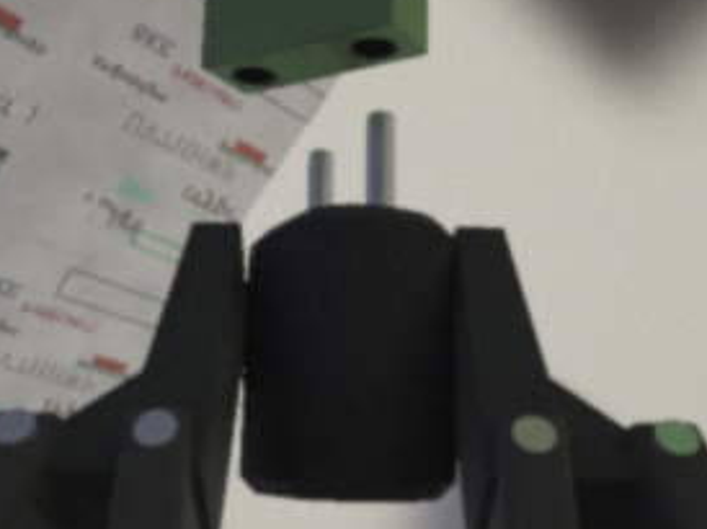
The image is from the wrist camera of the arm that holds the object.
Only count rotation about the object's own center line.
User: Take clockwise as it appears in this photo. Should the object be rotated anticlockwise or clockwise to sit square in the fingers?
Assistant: anticlockwise
